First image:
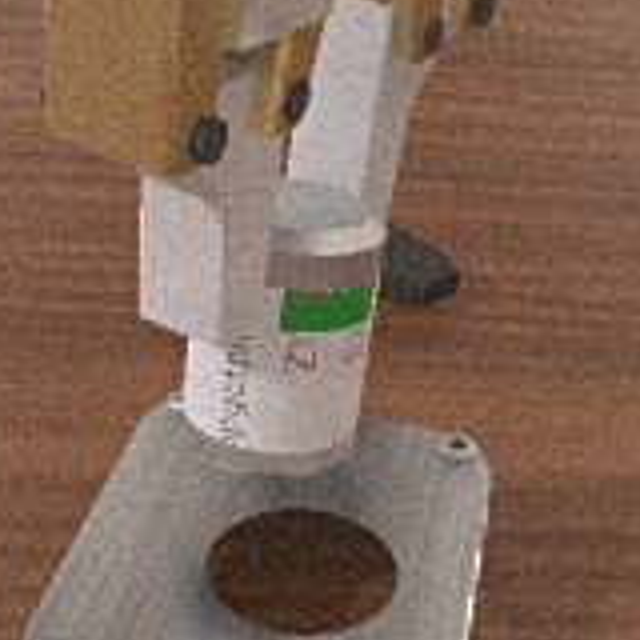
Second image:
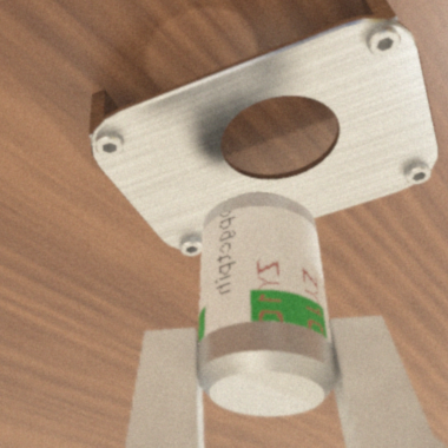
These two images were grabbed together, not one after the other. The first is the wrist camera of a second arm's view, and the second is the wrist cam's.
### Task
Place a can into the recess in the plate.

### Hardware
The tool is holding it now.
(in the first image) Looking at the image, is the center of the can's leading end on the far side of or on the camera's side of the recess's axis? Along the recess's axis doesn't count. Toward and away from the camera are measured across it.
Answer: Far side
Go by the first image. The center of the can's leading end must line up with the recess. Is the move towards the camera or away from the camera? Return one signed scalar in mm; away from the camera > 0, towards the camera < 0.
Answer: -10
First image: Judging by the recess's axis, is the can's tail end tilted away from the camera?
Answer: Yes
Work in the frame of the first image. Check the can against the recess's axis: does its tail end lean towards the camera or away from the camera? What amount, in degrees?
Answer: 7 deg away
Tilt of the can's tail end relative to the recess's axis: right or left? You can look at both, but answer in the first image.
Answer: Right
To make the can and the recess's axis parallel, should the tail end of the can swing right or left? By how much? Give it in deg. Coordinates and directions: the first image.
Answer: 3 deg left
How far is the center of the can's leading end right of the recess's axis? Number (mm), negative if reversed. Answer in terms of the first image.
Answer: -6
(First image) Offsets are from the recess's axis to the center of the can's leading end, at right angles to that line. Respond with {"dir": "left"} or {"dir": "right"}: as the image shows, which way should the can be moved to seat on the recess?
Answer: {"dir": "right"}
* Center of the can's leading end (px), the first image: (265, 444)
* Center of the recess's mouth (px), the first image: (302, 568)
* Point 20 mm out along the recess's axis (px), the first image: (313, 432)
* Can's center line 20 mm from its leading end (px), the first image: (285, 295)
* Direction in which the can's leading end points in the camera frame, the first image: [-0.14, 0.91, 0.40]
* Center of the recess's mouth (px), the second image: (280, 140)
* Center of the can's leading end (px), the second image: (258, 219)
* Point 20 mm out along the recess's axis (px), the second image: (304, 226)
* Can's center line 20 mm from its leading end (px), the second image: (262, 321)
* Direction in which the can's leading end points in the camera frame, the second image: [0.05, -0.67, 0.74]
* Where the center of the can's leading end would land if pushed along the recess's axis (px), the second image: (249, 177)
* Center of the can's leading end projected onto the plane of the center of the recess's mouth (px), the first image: (261, 512)
